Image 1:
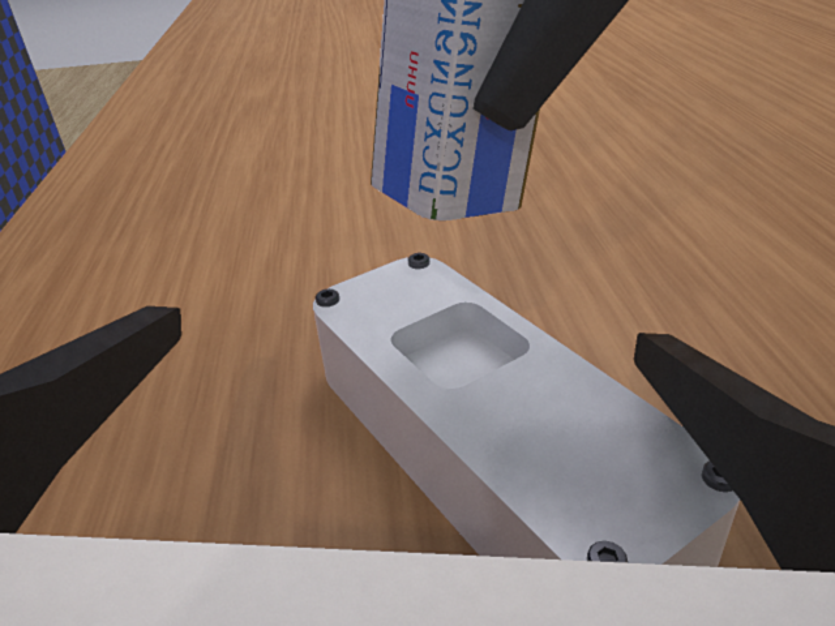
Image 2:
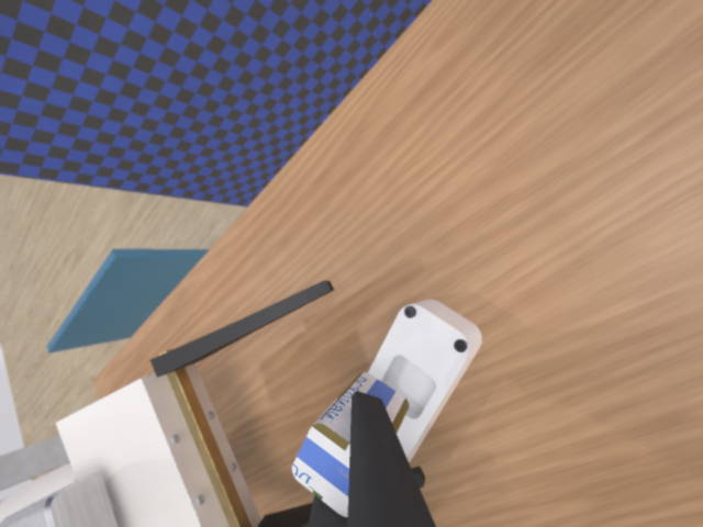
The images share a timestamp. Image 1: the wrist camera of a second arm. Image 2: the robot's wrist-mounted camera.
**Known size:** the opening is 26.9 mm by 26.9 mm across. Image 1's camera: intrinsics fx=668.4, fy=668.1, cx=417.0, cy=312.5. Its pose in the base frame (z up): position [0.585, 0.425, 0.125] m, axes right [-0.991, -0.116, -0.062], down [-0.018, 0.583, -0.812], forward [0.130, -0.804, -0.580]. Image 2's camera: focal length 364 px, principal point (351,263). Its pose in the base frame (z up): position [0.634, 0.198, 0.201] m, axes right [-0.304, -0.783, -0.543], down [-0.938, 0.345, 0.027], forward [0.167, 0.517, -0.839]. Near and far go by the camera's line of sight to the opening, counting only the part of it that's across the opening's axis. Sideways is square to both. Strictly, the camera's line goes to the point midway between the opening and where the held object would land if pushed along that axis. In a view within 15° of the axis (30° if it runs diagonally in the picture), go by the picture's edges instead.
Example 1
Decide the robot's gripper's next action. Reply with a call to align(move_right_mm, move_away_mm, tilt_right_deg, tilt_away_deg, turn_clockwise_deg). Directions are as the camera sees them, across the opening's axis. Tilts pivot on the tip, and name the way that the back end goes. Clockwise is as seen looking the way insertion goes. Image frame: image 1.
align(1.9, -2.8, -9, -7, 0)
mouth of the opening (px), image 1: (459,341)
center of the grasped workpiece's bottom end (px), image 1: (445,195)
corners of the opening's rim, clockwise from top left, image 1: (383,336), (469,297), (538,347), (447,394)
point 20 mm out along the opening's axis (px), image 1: (456,271)
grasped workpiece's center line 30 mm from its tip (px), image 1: (465,45)
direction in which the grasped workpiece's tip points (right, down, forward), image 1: [-0.11, 0.87, 0.48]
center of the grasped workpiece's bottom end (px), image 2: (374,407)
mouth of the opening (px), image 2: (406,386)
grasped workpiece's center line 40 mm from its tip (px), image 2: (336,464)
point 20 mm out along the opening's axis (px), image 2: (389,399)
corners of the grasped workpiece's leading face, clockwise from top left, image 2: (361,368), (412,401), (387,446), (338,412)
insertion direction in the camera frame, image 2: [0.54, -0.03, 0.84]
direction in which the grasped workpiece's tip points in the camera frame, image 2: [0.38, -0.12, 0.92]
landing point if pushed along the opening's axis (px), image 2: (409,381)
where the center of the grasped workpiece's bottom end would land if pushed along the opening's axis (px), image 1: (450,335)
